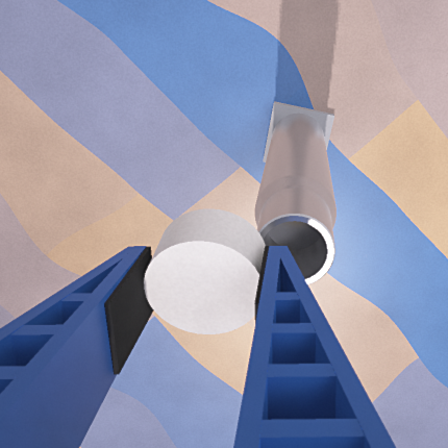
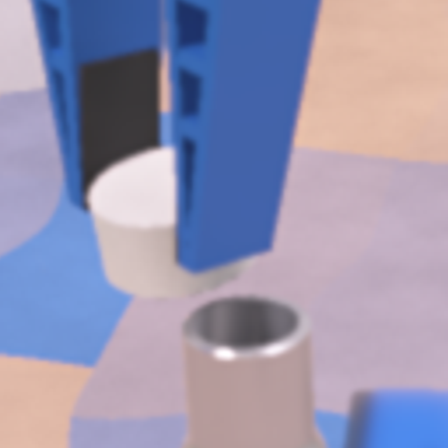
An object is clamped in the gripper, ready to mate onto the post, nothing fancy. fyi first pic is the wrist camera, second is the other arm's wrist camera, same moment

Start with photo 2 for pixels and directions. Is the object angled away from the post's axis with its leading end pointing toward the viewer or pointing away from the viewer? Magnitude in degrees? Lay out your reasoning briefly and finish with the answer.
Leading end at (183, 257)
10 mm back along its center line: (171, 199)
If it were straight, that would be at (179, 195)
The difference has a component of 2.2 px toward the viewer
At about 2.84 px/mm, that's 2.2 / 2.84 = 0.8 mm
Its back end leans asin(0.8 / 10) = 5° that way, so its leading end points away from the viewer
Answer: away, 5 degrees
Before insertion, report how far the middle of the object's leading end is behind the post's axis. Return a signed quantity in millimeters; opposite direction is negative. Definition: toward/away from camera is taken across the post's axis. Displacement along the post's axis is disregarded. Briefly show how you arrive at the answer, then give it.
Photo 2: leading end at (183, 257), post at (246, 323)
Photo 1: leading end at (213, 254), post at (294, 252)
Let g be the gap along the axis, d the offset away from photo 2's camera, and s the offset to the right in photo 2
s ≈ -8.6 mm
In photo 2 it looks 10.3 mm out along the axis: 0.89 g + 0.46 d + 0.01 s = 10.3
In photo 1 it looks -17.5 mm across the axis (right is positive): -0.85 d + 0.53 s = -17.5
Solving: g = 3.8 mm, d = 15.2 mm
Answer: 15.2
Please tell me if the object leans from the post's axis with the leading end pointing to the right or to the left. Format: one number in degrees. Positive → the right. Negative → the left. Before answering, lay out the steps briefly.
Leading end at (183, 257)
10 mm back along its center line: (171, 199)
If it were straight, that would be at (179, 195)
The difference has a component of 7.9 px to the left
At about 6.93 px/mm, that's 7.9 / 6.93 = 1.1 mm
Its back end leans asin(1.1 / 10) = 6° that way, so its leading end points to the right
Answer: 6
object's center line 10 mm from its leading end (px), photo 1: (206, 283)
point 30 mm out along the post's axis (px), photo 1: (291, 332)
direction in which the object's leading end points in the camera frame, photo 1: [-0.03, -0.48, 0.88]
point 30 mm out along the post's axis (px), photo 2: (237, 131)
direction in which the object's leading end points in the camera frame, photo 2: [0.09, 0.87, 0.49]
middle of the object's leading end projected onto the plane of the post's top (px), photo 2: (184, 279)
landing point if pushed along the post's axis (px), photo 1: (216, 246)
